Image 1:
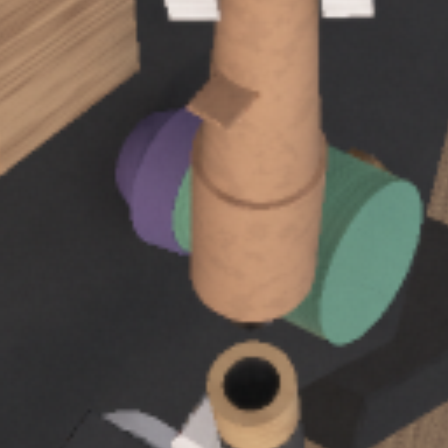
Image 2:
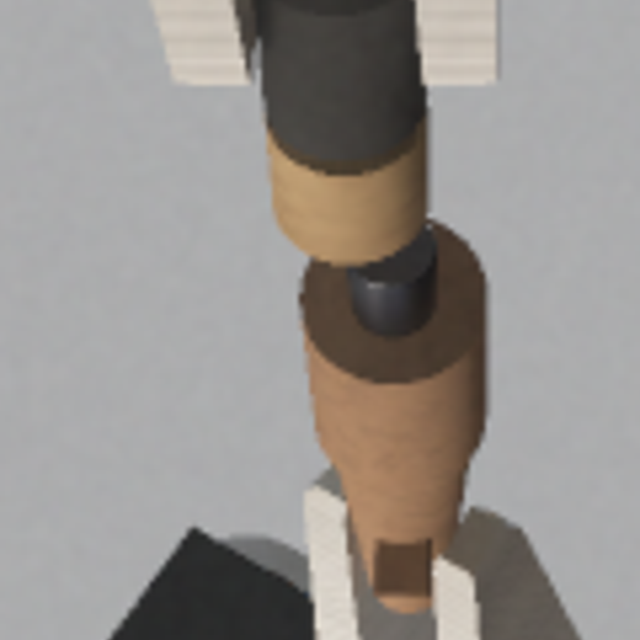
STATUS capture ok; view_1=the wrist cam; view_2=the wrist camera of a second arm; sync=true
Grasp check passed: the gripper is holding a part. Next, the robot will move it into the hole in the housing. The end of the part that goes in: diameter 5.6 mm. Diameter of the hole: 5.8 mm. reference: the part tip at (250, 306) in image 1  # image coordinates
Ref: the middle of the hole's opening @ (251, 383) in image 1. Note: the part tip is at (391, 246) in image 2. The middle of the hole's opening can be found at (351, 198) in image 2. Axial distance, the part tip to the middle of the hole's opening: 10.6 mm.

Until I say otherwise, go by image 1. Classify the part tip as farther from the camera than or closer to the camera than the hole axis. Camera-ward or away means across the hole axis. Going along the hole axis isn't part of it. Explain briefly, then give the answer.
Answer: Image 1: tip at (250, 306), hole at (251, 383)
Image 2: tip at (391, 246), hole at (351, 198)
Let g be the gap along the axis, d the offset away from image 1's camera, and s the offset to the right in image 1
s ≈ 1.3 mm
In image 1 it looks 7.4 mm out along the axis: 0.34 g + 0.94 d - 0.01 s = 7.4
In image 2 it looks 3.1 mm out along the axis: 0.57 g - 0.53 d - 0.62 s = 3.1
Solving: g = 10.6 mm, d = 4.0 mm
So: farther
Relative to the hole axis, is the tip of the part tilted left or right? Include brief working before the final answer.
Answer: Tip at (250, 306)
30 mm back along its center line: (260, 135)
If it were straight, that would be at (227, 176)
The difference has a component of 40.3 px right
At about 11.69 px/mm, that's 40.3 / 11.69 = 3.4 mm
Its back end leans asin(3.4 / 30) = 7° that way, so its tip points left
So: left
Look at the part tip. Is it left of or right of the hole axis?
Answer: right
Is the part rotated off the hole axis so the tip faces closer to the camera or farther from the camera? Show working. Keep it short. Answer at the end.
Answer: Tip at (250, 306)
30 mm back along its center line: (260, 135)
If it were straight, that would be at (227, 176)
The difference has a component of 35.5 px farther from the camera
At about 10.41 px/mm, that's 35.5 / 10.41 = 3.4 mm
Its back end leans asin(3.4 / 30) = 7° that way, so its tip points closer to the camera
So: closer
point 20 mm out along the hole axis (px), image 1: (237, 311)
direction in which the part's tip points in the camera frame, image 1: [-0.13, 0.62, 0.77]
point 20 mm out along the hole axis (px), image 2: (361, 381)
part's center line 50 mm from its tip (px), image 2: (407, 523)
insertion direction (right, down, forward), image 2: [0.03, -0.60, -0.80]
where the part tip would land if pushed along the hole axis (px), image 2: (387, 145)
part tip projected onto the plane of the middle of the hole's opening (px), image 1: (257, 344)
